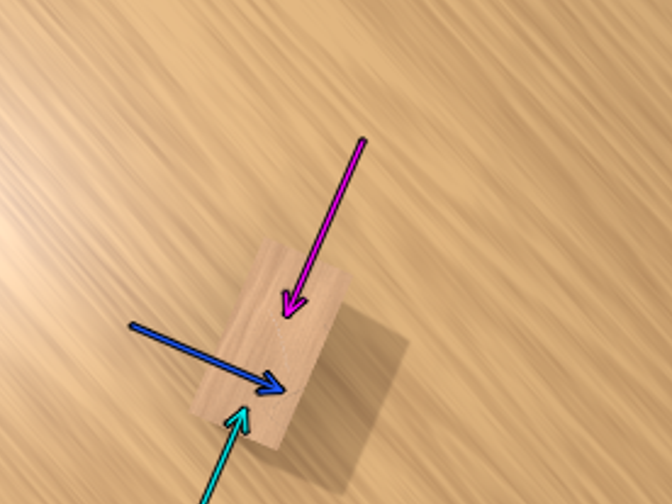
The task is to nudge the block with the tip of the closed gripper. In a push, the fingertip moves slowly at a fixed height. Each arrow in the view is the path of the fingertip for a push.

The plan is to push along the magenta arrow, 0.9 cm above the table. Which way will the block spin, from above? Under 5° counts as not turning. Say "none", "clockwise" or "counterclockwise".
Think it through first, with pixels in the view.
The push goes from (362, 140) to (287, 314).
In the view, it goes mostly down.
The center of mass is at (270, 350).
The push's line passes through the center of mass.
Pushing down, through the center of mass, slides it with almost no turn.
Answer: none
